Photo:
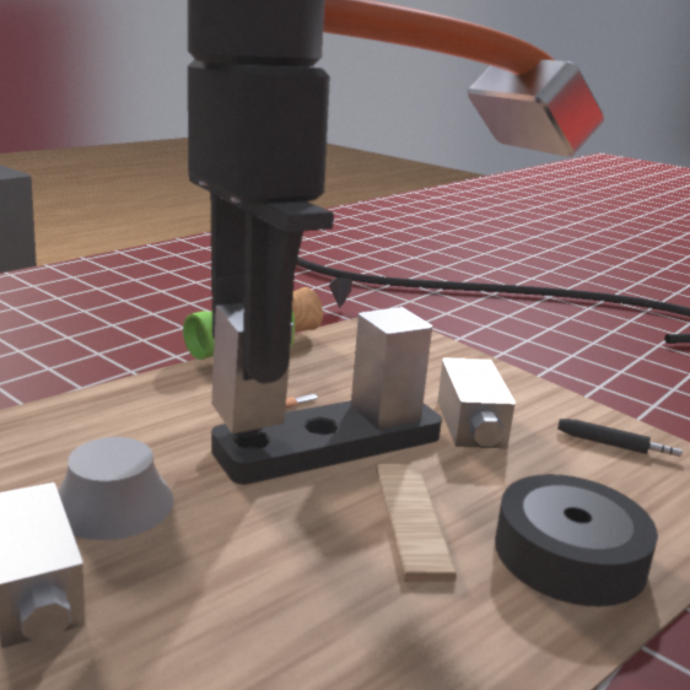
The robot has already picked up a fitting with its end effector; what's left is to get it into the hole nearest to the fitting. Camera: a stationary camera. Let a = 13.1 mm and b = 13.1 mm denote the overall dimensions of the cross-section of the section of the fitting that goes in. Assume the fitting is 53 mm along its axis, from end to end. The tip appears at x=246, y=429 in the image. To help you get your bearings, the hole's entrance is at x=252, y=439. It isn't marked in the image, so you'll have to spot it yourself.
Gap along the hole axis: 2.1 mm
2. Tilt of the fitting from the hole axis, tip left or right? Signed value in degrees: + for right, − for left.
-2
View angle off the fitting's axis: 57°
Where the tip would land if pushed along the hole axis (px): x=246, y=433
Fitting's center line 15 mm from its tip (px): x=248, y=398
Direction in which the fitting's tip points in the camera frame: [-0.10, 0.91, 0.40]
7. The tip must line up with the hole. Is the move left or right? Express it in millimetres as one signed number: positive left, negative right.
-2.6
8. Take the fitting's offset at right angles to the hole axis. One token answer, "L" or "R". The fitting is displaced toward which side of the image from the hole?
L
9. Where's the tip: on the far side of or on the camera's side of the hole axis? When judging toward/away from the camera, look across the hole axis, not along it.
Far side
